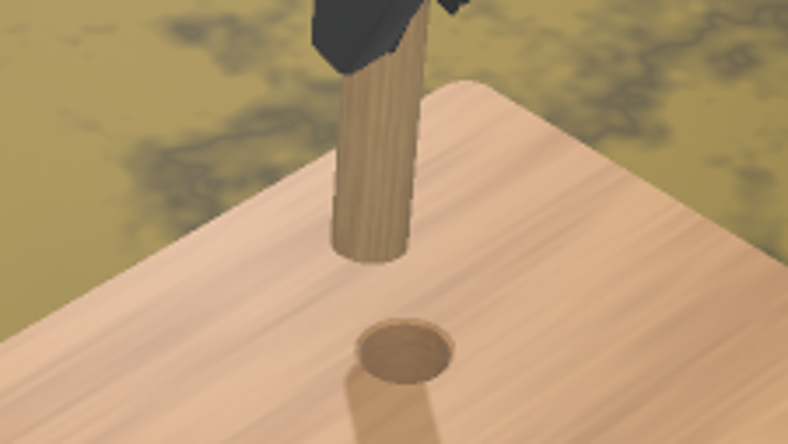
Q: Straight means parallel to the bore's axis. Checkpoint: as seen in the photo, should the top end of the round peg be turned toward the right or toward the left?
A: left
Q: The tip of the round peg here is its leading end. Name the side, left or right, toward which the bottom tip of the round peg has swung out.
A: left
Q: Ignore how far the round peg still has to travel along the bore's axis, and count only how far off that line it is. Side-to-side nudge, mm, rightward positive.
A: 3.6 mm
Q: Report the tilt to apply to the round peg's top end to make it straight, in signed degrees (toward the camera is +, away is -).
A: +8°
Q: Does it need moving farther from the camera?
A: No.
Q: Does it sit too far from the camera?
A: Yes.
